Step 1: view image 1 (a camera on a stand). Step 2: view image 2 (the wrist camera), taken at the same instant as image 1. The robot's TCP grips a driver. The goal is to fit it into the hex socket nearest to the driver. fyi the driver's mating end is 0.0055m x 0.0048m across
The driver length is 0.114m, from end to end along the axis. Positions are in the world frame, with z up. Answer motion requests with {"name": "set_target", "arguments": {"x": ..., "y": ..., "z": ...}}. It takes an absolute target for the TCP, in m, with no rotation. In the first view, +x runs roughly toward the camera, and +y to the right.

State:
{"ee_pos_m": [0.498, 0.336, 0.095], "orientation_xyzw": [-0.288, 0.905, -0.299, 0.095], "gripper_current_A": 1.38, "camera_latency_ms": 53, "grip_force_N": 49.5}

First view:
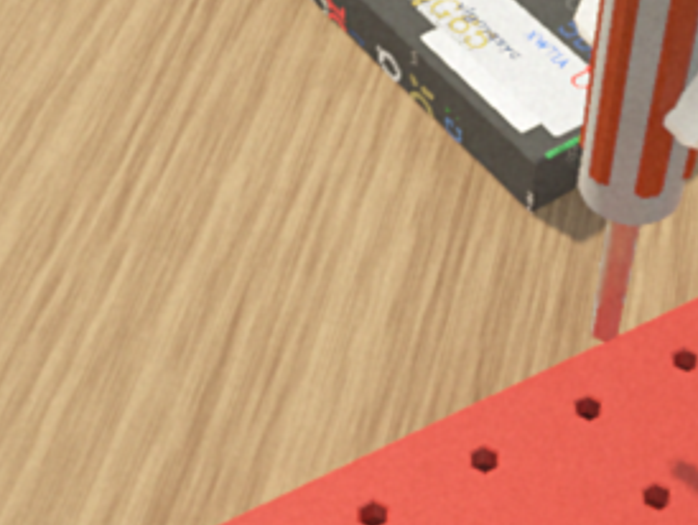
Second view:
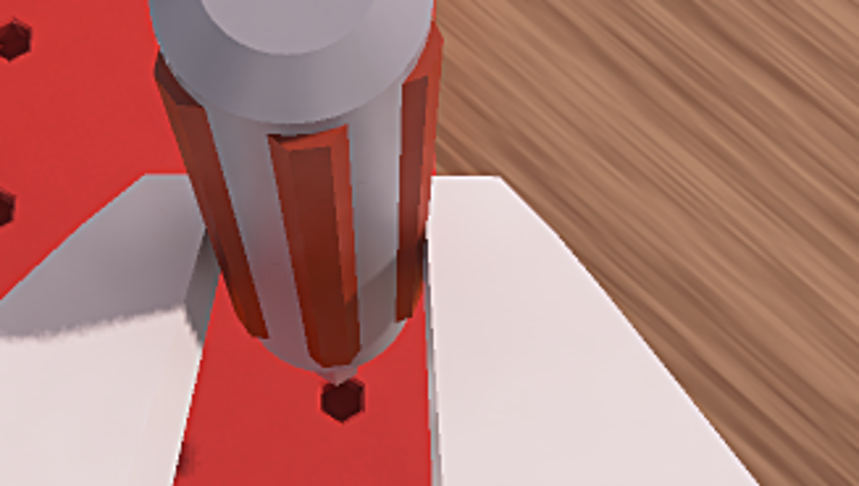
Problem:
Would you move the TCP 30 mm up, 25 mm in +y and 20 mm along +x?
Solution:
{"name": "set_target", "arguments": {"x": 0.518, "y": 0.361, "z": 0.125}}
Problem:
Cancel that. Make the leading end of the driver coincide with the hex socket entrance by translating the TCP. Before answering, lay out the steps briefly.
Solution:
Now at [0.498, 0.336, 0.095]
Move by [0.000, 0.000, -0.024]
x: 0.498 + 0.000 = 0.498
y: 0.336 + 0.000 = 0.336
z: 0.095 - 0.024 = 0.071
=> {"name": "set_target", "arguments": {"x": 0.498, "y": 0.336, "z": 0.071}}
